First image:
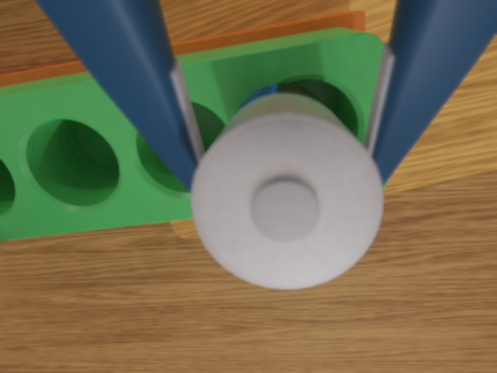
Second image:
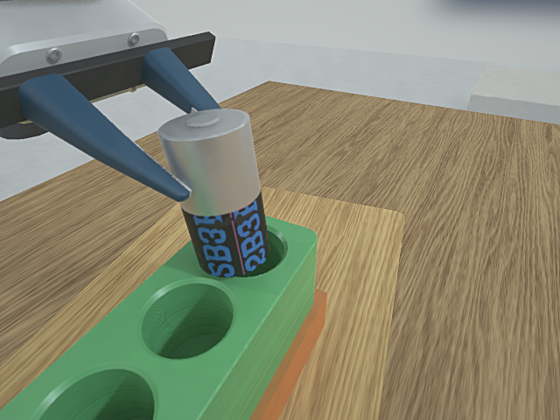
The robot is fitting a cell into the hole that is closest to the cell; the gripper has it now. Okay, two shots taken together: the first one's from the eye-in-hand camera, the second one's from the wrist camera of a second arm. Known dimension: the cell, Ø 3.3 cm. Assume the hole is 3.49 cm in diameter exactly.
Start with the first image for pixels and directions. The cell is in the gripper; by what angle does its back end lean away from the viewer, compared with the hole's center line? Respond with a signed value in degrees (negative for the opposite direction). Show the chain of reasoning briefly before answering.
Leading end at (281, 134)
50 mm back along its center line: (284, 187)
If it were straight, that would be at (287, 209)
The difference has a component of 21.8 px toward the viewer
At about 4.4 px/mm, that's 21.8 / 4.4 = 5.0 mm
Its back end leans asin(5.0 / 50) = 6° that way, so its leading end points away from the viewer
Answer: -6

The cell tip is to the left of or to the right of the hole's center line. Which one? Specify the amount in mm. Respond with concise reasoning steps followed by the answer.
Leading end at (281, 134), hole at (306, 133)
Gap along the axis ≈ 2.8 mm
Pushed straight in, it lands at (281, 132)
Its miss has a component of 24.1 px to the left
Scale that way ≈ 3.0 px/mm
Offset = 24.1 / 3.0 = 8.0 mm
Answer: Left, 8.0 mm

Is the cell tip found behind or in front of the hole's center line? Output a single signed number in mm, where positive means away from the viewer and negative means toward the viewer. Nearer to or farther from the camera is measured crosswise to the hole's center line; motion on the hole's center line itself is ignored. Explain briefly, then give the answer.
The first image: leading end at (281, 134), hole at (306, 133)
The second image: leading end at (234, 252), hole at (247, 247)
Let g be the gap along the axis, d the offset away from the first image's camera, and s the offset to the right in the first image
s ≈ -8.1 mm
In the first image it looks -1.8 mm out along the axis: 0.31 g + 0.95 d + 0.1 s = -1.8
In the second image it looks -1.6 mm out along the axis: 0.75 g - 0.37 d + 0.55 s = -1.6
Solving: g = 2.8 mm, d = -2.0 mm
Answer: -2.0
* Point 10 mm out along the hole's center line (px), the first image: (309, 143)
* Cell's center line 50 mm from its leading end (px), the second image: (210, 150)
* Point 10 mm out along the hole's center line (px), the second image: (245, 231)
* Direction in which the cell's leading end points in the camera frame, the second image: [0.10, 0.83, 0.55]
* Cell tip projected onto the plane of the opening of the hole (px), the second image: (235, 256)

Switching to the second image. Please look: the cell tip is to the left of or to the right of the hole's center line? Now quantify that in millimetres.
Left, 6.2 mm
